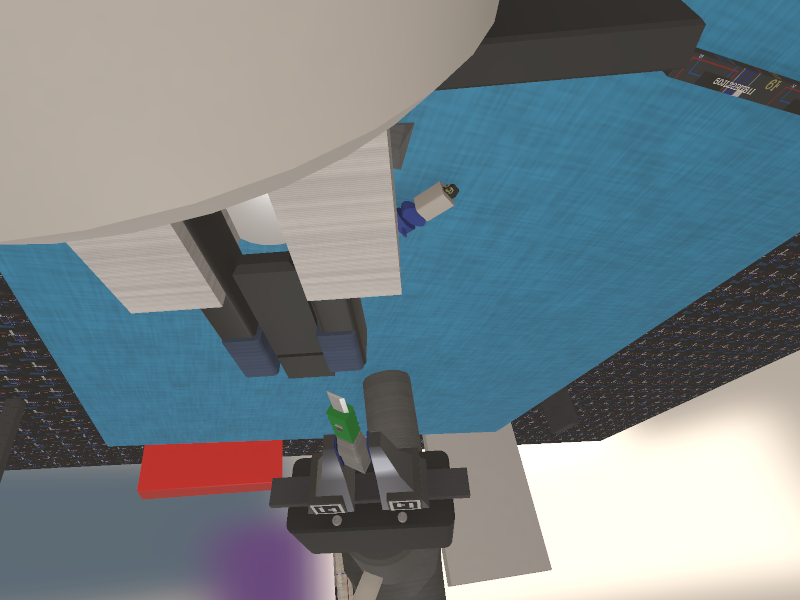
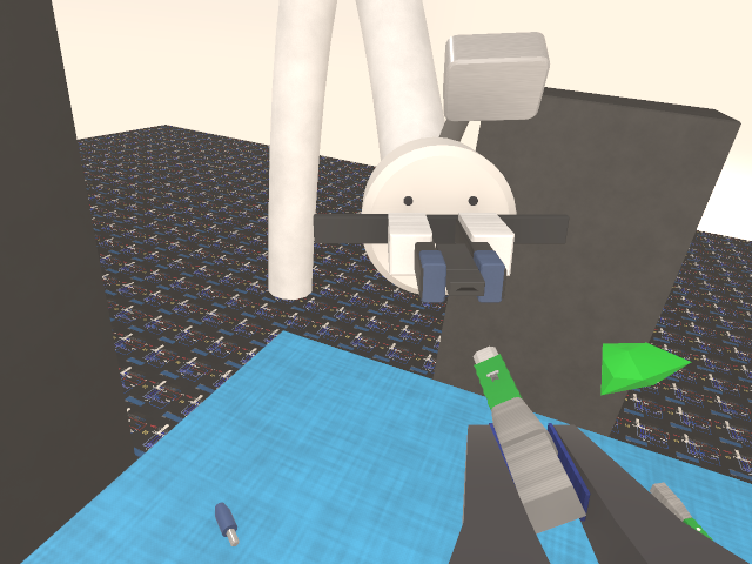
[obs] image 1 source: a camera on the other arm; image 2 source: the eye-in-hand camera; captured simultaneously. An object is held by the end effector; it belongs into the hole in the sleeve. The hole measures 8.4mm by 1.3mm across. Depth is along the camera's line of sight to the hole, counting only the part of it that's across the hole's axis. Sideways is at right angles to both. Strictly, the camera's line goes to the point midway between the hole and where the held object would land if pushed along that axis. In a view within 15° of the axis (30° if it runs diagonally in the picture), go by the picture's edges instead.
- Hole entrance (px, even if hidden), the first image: x=313, y=368
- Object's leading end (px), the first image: x=334, y=395
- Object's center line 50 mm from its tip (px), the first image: x=354, y=449
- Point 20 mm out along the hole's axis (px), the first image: x=326, y=398
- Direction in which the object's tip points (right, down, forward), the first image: [-0.08, -0.64, -0.76]
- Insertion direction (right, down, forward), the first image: [-0.07, -0.61, -0.79]
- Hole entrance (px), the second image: x=467, y=289
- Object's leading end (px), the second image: x=483, y=350
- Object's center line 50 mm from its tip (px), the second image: x=530, y=460
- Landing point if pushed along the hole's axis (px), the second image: x=466, y=306
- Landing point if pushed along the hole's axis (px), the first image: x=315, y=348
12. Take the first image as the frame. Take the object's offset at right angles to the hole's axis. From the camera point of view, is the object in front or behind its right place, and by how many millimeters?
Behind, 6.3 mm
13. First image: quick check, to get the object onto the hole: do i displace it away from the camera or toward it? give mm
toward the camera, 6.3 mm
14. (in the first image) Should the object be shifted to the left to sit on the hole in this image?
Yes
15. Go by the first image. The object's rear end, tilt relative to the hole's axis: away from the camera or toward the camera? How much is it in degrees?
Toward, 2.1 degrees
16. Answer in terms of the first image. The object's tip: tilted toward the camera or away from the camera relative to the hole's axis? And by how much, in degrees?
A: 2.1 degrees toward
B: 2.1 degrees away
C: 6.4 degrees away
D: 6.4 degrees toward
B
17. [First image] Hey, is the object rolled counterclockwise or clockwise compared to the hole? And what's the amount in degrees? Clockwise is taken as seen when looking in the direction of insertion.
Counterclockwise, 27.0 degrees
